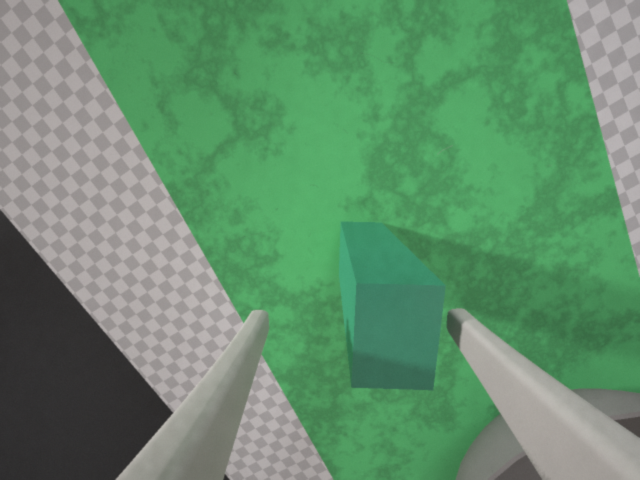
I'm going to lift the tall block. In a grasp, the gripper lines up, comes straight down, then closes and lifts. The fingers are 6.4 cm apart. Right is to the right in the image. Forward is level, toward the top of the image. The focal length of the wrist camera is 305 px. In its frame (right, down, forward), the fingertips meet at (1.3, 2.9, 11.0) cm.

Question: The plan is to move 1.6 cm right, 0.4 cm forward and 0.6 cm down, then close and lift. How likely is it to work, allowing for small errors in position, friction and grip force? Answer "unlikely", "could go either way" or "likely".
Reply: likely
